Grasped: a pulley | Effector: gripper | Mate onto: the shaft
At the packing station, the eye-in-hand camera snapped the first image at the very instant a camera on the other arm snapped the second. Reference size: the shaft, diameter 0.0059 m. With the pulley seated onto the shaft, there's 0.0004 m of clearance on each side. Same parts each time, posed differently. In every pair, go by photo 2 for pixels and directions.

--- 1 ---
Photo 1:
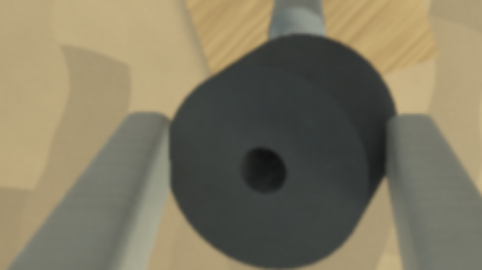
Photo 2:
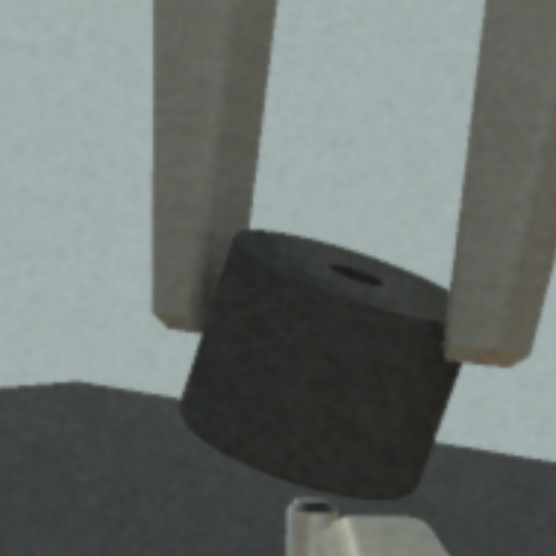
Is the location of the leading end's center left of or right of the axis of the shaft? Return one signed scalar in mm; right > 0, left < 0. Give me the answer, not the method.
-2.3

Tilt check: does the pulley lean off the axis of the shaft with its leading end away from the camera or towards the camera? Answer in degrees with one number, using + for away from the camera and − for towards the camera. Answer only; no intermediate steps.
+7

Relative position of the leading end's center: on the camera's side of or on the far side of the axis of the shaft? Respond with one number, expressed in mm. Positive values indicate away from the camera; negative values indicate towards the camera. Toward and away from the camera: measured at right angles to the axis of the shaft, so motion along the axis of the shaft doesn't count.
+1.1
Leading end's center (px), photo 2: x=296, y=449
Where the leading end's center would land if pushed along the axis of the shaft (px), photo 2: x=293, y=497

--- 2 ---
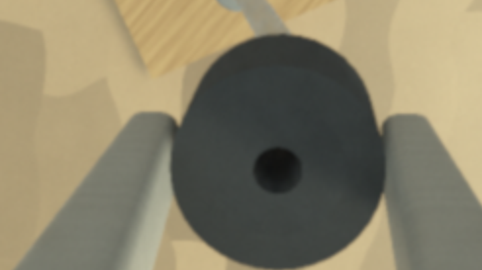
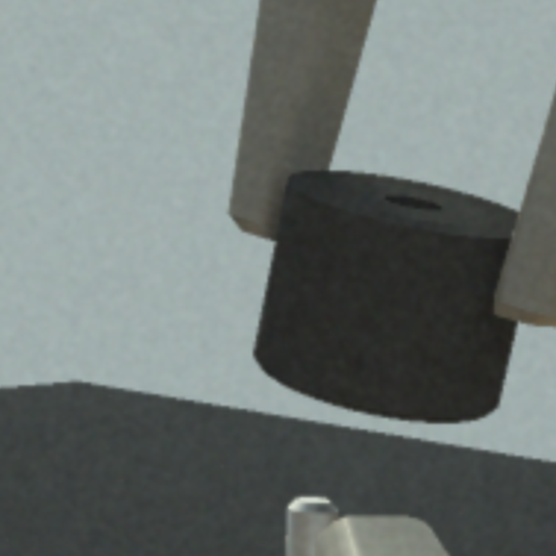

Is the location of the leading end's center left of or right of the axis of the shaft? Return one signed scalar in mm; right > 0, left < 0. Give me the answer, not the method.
+6.3

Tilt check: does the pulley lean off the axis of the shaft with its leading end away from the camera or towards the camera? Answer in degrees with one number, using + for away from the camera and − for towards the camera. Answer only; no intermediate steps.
+8

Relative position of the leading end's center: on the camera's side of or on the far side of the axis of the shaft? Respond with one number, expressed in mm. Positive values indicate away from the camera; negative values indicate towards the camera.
+4.6
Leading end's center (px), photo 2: x=374, y=382
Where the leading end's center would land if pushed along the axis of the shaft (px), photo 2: x=368, y=496
